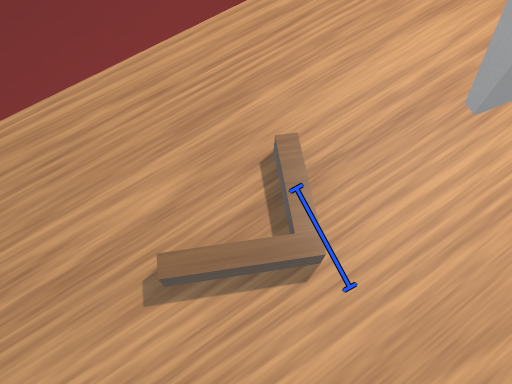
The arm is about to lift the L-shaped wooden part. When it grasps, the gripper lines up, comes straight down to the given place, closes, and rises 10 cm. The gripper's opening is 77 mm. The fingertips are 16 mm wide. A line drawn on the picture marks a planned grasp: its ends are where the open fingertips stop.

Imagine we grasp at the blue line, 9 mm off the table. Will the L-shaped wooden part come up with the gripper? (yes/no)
no

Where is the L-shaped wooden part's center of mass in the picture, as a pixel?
(264, 227)
